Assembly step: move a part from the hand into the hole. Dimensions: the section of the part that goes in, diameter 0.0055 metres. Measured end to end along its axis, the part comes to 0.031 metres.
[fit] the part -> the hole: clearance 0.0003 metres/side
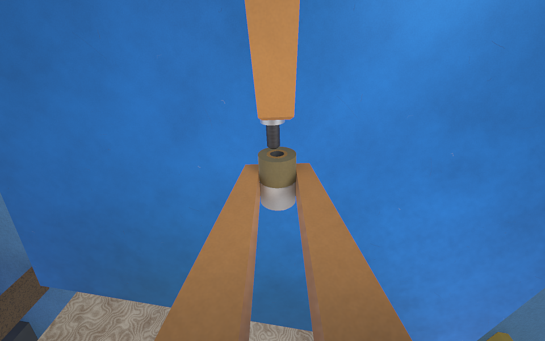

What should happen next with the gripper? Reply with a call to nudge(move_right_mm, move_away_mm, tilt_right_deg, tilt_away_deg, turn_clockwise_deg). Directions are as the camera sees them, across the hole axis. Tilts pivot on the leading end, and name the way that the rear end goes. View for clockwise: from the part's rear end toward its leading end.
nudge(1.4, 0.0, 0, 1, 0)
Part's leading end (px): (273, 147)
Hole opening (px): (277, 153)
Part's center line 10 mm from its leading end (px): (272, 123)
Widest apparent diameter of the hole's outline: 14 px
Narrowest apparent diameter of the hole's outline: 6 px
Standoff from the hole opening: 3.0 mm
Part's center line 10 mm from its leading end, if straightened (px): (272, 123)
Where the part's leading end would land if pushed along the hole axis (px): (273, 153)
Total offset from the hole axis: 1.4 mm
